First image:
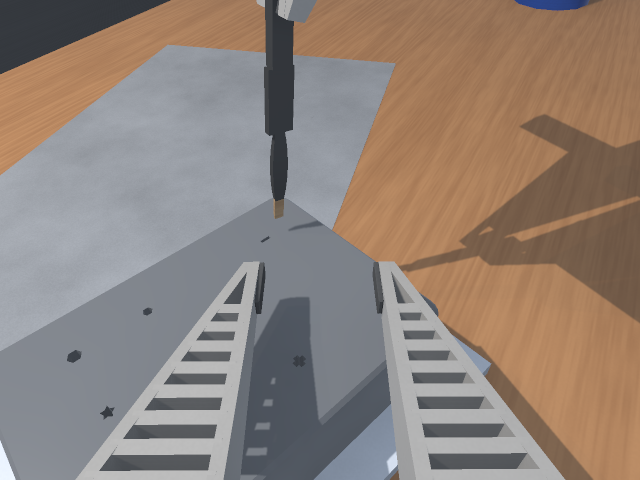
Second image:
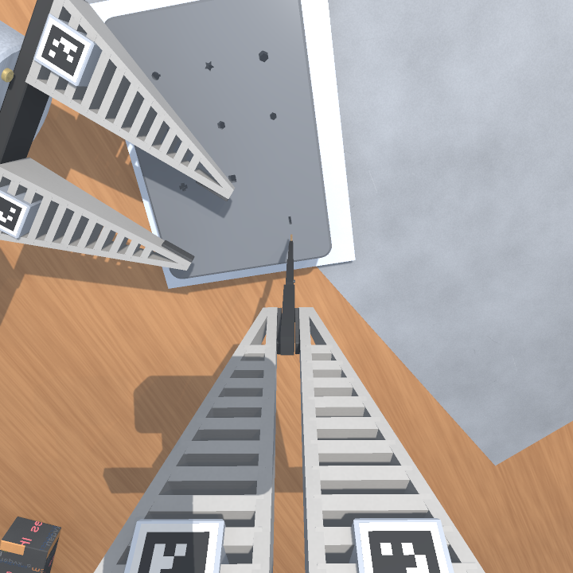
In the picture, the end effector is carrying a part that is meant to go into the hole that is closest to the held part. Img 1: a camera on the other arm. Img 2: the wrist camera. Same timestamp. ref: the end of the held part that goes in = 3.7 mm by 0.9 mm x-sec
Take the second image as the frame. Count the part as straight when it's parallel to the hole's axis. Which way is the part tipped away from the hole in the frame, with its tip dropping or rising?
rising

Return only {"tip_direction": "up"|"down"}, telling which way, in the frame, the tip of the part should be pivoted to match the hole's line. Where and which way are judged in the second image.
{"tip_direction": "down"}

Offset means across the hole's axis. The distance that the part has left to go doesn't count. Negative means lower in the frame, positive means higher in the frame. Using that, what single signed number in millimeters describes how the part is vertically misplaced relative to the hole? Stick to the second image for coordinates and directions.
-7.0 mm
